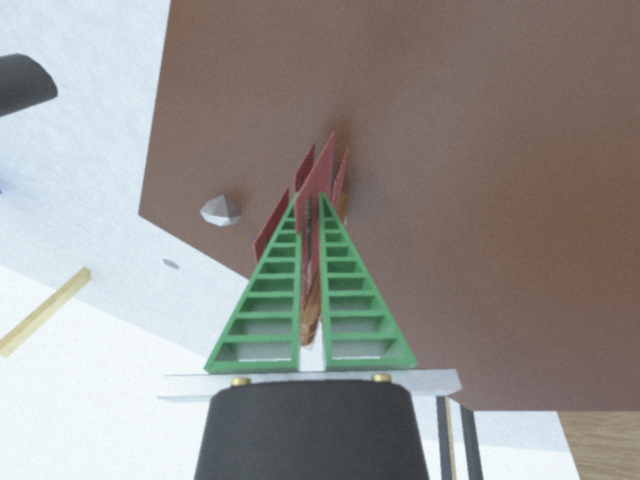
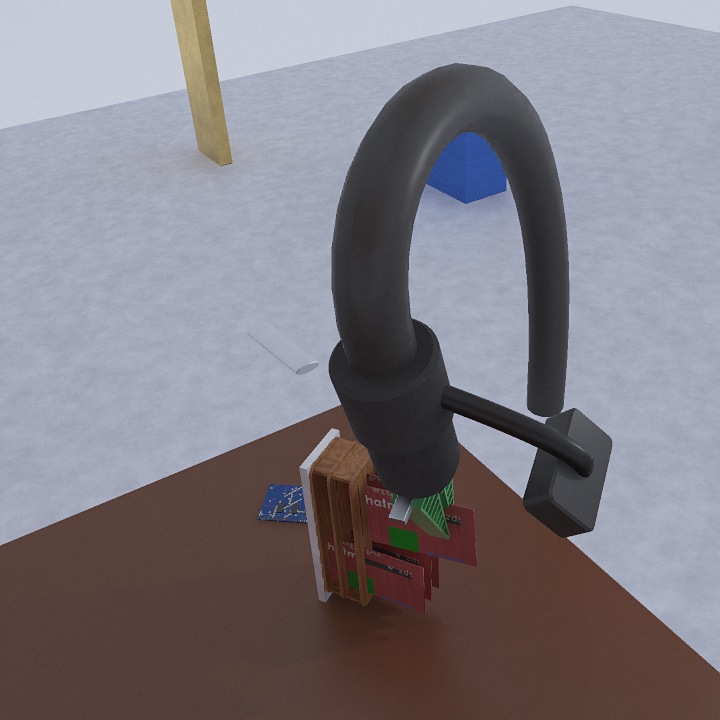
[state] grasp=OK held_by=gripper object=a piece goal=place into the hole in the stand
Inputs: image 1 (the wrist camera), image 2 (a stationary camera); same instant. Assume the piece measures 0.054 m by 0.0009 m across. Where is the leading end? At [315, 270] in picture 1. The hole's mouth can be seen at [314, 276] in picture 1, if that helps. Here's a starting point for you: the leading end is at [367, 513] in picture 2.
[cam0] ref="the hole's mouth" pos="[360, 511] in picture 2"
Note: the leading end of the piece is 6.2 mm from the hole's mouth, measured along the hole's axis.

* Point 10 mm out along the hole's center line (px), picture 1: [315, 267]
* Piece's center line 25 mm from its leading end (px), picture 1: [315, 248]
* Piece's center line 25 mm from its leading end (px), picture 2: [397, 520]
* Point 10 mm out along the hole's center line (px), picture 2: [372, 514]
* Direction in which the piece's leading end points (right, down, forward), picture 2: [-0.89, -0.13, 0.43]
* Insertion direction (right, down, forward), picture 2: [-0.88, -0.21, 0.42]
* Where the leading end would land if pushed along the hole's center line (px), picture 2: [360, 511]
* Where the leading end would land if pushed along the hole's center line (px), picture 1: [314, 276]

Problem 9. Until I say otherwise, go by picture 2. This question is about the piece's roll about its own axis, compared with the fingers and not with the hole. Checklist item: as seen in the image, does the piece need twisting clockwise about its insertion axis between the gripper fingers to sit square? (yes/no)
No

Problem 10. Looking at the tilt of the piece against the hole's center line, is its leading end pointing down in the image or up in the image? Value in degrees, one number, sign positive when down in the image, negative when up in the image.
5

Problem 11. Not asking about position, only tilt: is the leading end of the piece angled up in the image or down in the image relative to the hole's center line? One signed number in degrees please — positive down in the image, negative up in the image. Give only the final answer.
5

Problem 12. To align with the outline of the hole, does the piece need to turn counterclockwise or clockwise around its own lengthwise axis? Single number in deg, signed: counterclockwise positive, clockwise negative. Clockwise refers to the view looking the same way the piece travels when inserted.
3

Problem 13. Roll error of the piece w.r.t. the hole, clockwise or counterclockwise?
Clockwise

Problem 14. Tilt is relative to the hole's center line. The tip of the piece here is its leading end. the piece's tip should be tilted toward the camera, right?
yes

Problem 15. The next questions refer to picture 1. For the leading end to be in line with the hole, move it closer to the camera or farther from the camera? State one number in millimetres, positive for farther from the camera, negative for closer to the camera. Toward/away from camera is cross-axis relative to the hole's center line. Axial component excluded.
-0.1
